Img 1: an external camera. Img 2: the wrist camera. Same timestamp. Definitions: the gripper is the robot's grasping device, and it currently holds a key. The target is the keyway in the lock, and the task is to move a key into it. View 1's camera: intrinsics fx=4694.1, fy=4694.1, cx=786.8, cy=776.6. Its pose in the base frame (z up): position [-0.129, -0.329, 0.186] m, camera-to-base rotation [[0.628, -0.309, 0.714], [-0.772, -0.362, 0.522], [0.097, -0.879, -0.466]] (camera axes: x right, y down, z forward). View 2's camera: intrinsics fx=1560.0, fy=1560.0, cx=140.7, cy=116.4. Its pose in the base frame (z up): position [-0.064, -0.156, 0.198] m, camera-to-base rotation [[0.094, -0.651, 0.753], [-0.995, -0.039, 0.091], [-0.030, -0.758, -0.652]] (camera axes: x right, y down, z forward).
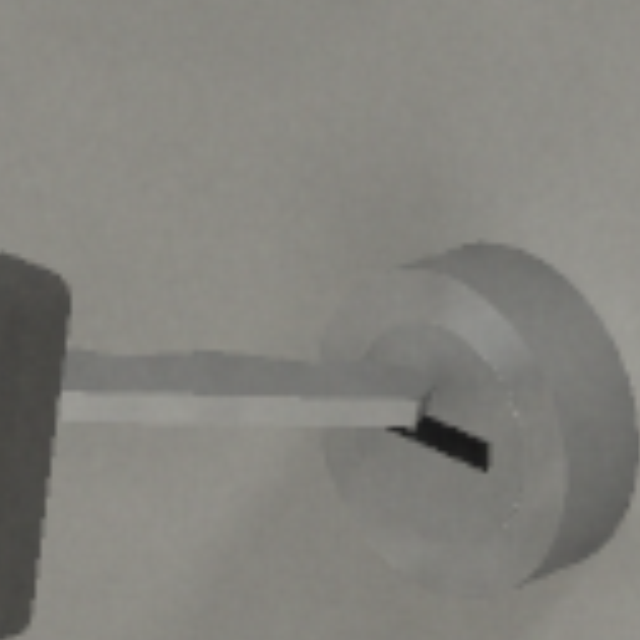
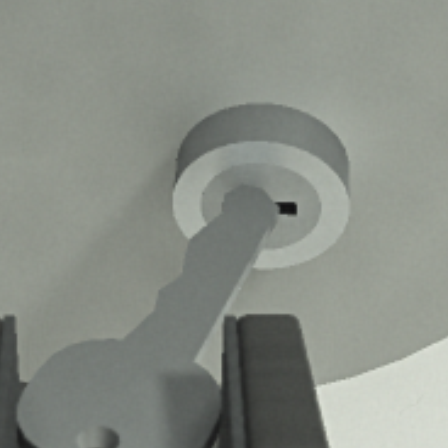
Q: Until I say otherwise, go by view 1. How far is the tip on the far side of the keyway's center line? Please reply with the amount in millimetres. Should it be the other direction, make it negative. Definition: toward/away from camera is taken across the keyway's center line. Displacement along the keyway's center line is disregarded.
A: -0.7
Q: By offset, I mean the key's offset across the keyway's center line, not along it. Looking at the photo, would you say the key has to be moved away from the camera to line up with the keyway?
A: Yes
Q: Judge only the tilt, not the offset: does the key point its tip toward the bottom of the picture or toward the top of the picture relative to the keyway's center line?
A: Down
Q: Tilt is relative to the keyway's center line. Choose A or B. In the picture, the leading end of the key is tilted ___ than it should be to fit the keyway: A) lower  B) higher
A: A
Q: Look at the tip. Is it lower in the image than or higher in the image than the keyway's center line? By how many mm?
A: Higher, 3.0 mm
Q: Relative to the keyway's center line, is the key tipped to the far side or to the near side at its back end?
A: Far side
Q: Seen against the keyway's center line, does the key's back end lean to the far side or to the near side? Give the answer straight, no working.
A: Far side
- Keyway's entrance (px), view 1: [437, 435]
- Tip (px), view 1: [420, 389]
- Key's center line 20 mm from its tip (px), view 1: [139, 382]
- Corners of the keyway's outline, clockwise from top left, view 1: [387, 397], [491, 442], [488, 474], [385, 428]
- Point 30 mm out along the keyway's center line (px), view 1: [79, 570]
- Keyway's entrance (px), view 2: [260, 207]
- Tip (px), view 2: [251, 192]
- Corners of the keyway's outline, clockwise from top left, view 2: [224, 199], [297, 202], [296, 215], [223, 212]
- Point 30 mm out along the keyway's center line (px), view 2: [250, 405]
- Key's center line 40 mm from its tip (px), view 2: [129, 399]
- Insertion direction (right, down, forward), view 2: [0.09, -0.65, 0.75]
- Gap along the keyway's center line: 0.7 mm
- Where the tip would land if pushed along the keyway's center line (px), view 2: [252, 189]
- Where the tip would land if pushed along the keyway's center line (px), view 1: [428, 386]
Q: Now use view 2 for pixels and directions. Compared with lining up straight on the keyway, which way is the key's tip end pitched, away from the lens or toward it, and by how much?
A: Away from the lens, 11°
